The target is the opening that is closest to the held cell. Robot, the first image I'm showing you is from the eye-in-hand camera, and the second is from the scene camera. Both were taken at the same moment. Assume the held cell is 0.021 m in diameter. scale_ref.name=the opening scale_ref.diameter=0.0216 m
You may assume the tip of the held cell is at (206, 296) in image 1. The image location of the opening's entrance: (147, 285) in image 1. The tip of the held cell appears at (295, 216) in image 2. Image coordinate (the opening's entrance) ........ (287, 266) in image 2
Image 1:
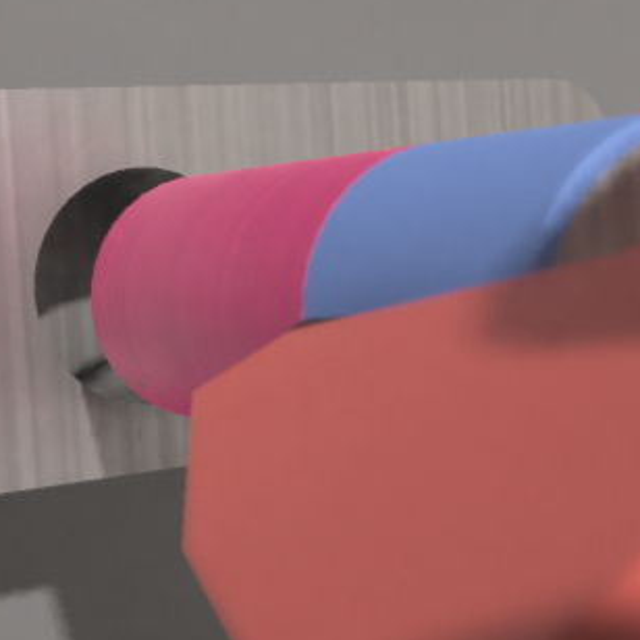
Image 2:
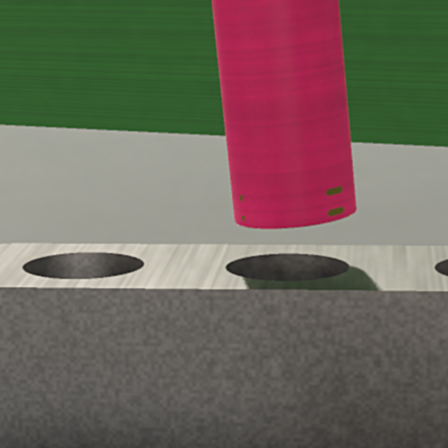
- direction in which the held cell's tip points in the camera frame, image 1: [-0.44, -0.01, 0.90]
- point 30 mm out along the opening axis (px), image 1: (309, 286)
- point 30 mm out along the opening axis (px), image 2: (286, 94)
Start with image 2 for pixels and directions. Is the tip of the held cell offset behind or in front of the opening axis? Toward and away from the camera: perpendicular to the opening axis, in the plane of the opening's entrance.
in front
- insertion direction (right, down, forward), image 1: [-0.52, 0.00, 0.85]
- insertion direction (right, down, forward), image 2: [0.02, 0.97, 0.24]
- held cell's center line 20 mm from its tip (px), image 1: (300, 300)
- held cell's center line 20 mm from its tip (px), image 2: (284, 101)
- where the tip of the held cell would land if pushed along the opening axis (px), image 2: (295, 268)
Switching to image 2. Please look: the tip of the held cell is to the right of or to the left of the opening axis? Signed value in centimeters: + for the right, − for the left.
0.14
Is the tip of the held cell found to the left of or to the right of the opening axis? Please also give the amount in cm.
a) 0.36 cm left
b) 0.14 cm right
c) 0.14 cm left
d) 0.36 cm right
b
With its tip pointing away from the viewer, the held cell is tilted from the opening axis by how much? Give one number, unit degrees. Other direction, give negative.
0
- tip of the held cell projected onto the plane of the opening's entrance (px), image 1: (163, 295)
